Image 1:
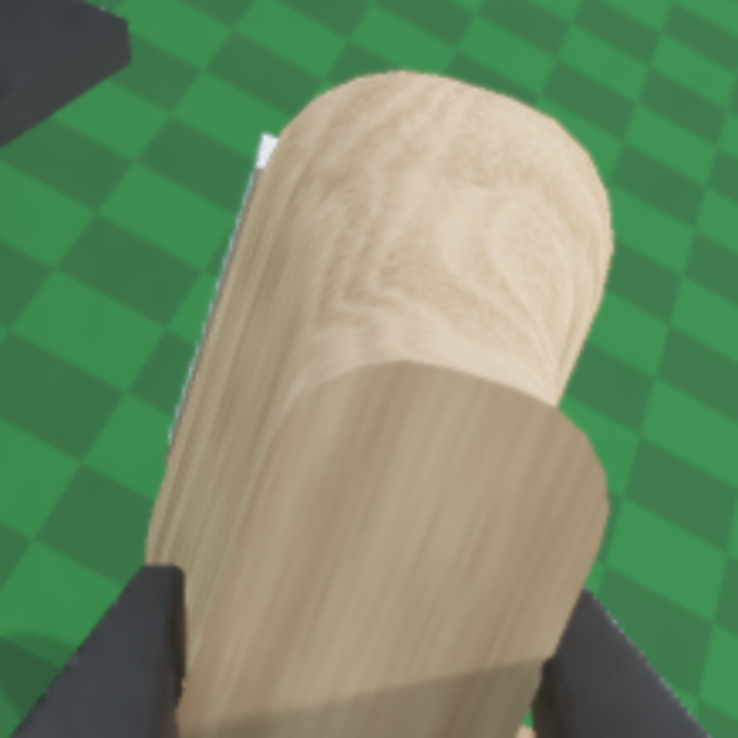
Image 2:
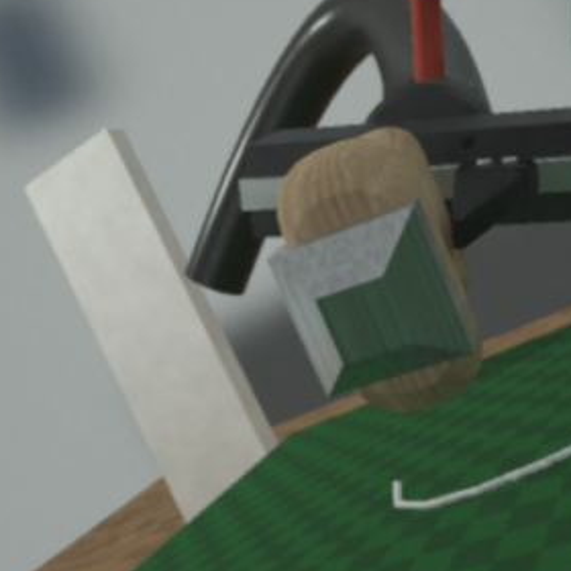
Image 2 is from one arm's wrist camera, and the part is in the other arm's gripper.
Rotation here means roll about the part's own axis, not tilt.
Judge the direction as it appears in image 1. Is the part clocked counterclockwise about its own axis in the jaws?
no
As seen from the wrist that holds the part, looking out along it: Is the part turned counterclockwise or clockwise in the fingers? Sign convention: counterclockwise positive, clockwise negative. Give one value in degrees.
-18
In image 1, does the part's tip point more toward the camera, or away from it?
away
